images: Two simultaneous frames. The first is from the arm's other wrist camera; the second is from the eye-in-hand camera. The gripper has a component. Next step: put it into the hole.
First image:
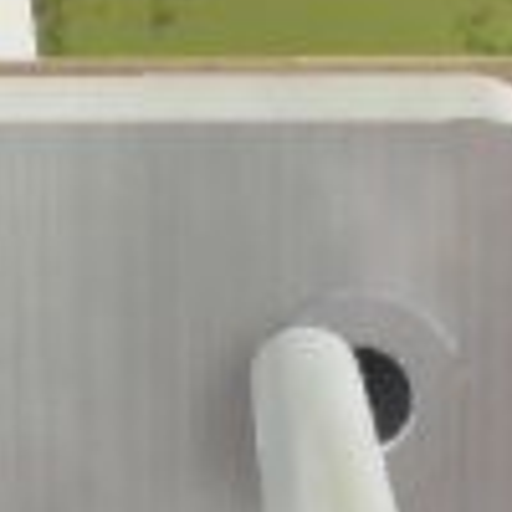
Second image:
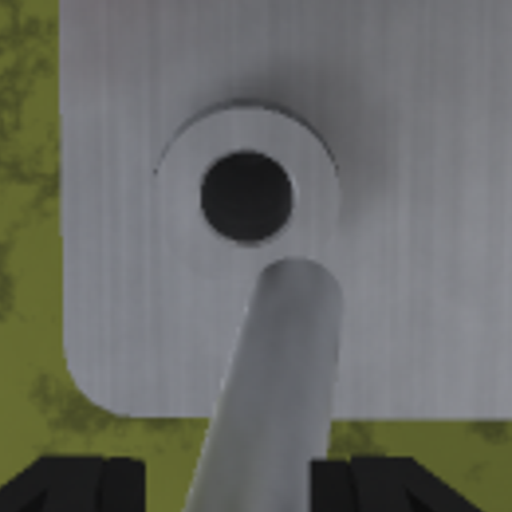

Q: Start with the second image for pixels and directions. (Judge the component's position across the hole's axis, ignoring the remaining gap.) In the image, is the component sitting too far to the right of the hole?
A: Yes
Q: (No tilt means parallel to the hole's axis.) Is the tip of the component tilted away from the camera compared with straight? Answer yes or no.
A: yes
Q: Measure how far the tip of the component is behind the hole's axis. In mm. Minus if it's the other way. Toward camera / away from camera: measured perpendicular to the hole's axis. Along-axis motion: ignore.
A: 5.2
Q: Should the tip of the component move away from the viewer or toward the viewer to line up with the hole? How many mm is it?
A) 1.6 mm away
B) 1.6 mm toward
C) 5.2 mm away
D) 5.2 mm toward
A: D
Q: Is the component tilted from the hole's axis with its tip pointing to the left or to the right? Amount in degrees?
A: right, 5°
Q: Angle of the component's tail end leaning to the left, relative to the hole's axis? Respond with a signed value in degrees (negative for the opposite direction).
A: 5
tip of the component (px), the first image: (304, 379)
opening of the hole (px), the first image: (360, 400)
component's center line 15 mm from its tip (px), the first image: (318, 454)
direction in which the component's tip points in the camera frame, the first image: [-0.06, -0.21, 0.98]
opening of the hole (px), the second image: (247, 198)
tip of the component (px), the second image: (296, 304)
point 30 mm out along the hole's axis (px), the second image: (251, 318)
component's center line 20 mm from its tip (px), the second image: (279, 383)
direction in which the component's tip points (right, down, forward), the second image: [0.13, -0.09, 0.99]
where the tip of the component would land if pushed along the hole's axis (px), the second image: (290, 255)
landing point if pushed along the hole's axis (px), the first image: (310, 336)
